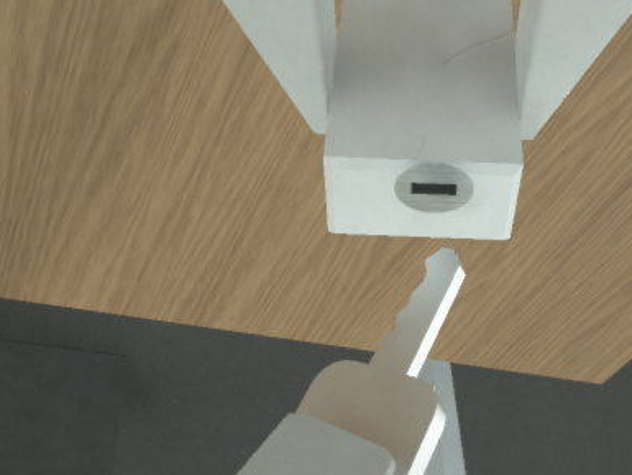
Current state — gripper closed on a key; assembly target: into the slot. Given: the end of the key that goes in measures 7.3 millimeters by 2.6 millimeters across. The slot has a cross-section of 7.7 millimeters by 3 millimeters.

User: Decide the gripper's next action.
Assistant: Tilt the key's rear end 24 degrees right and 4 degrees toward the camera, pivoting on its tip. Roll it 24 degrees clockwise, as seen from its rear end. Move the key 2.9 mm left and 9.1 mm toward the camera. Then push it straight in.
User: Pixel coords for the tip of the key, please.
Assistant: (450, 253)
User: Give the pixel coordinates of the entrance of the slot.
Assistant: (433, 188)
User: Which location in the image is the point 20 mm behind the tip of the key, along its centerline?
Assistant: (399, 355)
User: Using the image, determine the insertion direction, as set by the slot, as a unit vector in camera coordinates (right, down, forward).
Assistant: [0.03, -0.72, 0.69]
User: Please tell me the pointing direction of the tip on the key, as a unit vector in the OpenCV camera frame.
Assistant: [0.42, -0.71, 0.57]
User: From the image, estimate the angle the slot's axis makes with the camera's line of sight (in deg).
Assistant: 52
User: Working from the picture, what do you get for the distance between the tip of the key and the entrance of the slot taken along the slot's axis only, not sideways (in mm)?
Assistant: 6.6
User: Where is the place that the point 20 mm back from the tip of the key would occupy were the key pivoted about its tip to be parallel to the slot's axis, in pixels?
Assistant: (451, 362)
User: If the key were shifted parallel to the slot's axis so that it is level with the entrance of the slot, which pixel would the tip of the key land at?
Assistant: (450, 221)
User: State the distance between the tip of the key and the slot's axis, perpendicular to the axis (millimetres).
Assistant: 9.5
